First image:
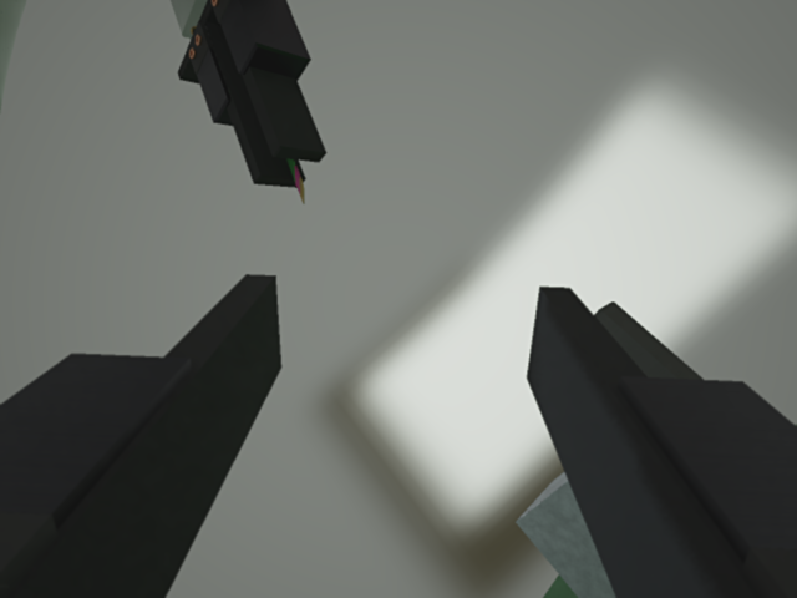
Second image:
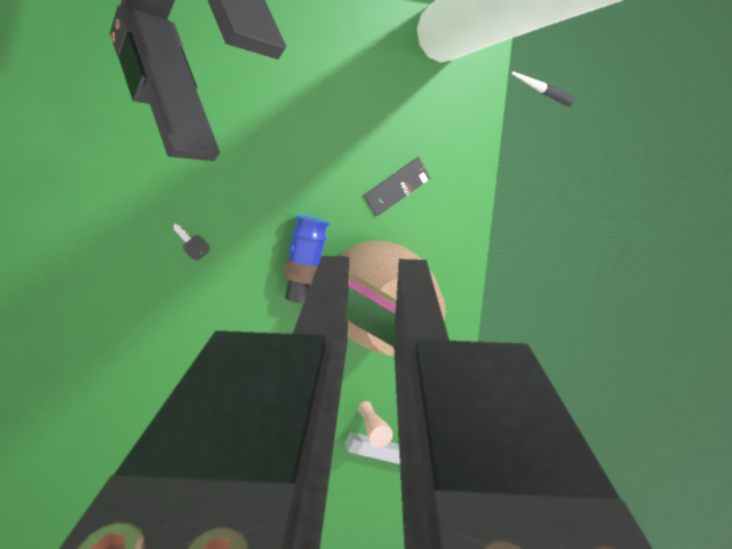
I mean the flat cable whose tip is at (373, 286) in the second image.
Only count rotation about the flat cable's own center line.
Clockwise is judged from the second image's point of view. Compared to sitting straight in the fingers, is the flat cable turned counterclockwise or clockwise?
clockwise
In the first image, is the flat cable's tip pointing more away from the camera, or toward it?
toward
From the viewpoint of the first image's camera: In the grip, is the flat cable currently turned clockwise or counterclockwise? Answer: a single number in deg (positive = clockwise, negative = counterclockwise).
-31
